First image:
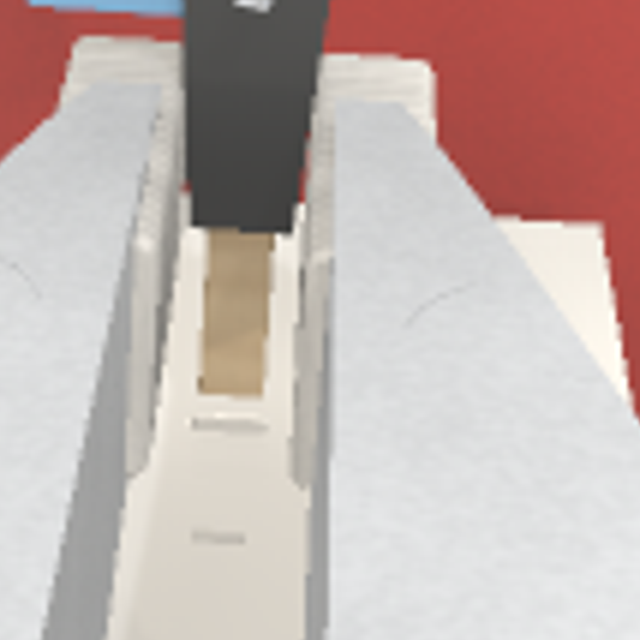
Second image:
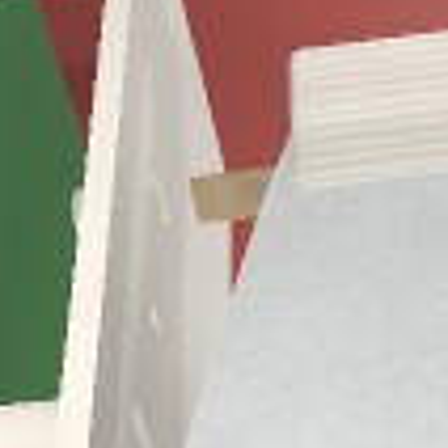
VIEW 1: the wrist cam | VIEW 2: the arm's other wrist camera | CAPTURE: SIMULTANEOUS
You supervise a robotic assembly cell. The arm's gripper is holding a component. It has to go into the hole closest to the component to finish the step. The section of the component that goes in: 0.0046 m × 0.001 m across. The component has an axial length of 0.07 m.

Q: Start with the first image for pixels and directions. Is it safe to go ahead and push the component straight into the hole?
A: Yes. It's lined up and straight, so guide it straight in.
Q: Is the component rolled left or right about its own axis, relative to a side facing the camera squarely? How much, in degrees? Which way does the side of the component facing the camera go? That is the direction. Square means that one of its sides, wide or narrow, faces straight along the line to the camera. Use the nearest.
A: Unclear from this view: somewhere between 15° left and 19° right. I'd look again from closer, or from another side.
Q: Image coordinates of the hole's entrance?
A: (228, 423)
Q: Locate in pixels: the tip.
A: (230, 391)
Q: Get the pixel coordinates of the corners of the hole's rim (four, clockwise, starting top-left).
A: (192, 413), (266, 418), (265, 433), (191, 428)
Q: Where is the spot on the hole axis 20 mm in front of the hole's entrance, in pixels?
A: (245, 174)
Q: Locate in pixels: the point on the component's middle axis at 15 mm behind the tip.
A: (243, 204)
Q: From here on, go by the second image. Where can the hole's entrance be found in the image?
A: (162, 204)
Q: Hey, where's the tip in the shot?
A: (195, 200)
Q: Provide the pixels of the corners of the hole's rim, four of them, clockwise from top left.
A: (155, 174), (169, 219), (168, 234), (154, 188)
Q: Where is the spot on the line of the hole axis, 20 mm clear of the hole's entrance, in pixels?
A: (415, 174)
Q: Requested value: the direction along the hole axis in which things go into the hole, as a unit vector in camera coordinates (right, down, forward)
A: [-0.99, 0.12, 0.11]
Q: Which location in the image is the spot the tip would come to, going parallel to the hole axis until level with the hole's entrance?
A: (162, 204)
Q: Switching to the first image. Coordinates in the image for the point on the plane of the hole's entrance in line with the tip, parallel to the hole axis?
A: (228, 423)
